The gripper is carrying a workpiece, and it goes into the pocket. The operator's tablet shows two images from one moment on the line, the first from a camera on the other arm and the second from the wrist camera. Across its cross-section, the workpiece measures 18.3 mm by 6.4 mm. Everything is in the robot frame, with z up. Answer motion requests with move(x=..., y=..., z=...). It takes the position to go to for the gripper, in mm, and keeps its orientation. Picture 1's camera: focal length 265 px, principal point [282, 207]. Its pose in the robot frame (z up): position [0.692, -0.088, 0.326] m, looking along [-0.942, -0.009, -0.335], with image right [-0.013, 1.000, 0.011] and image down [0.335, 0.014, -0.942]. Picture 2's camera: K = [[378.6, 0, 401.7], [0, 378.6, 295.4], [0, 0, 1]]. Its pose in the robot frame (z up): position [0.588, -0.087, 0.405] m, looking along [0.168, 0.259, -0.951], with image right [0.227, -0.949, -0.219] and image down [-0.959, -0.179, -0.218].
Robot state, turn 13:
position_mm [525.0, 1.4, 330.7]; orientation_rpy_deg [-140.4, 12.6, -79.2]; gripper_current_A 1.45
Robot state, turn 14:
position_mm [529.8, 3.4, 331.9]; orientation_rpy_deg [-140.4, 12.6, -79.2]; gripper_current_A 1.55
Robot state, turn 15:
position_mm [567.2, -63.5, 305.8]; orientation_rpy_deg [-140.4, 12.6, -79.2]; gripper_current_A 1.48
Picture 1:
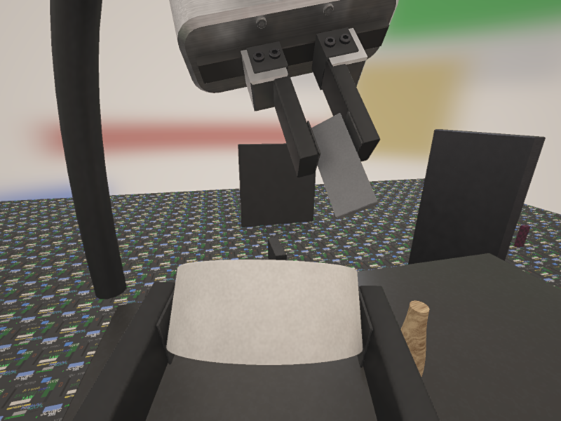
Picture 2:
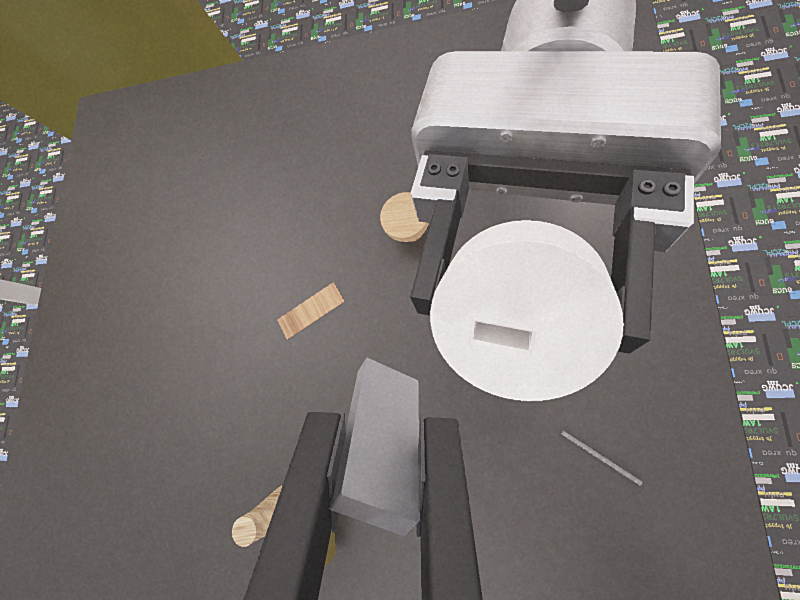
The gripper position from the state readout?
[567.2, -63.5, 305.8]

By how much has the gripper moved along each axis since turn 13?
[42.2, -64.9, -24.9]

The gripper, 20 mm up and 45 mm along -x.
move(x=522.2, y=-63.5, z=325.8)
